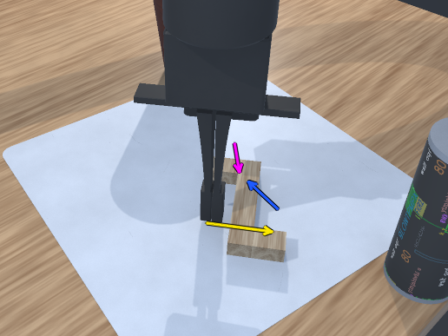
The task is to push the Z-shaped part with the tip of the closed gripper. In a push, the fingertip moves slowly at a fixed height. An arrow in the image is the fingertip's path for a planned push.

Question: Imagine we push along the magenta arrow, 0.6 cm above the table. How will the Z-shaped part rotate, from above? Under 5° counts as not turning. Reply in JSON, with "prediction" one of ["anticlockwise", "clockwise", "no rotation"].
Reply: {"prediction": "no rotation"}
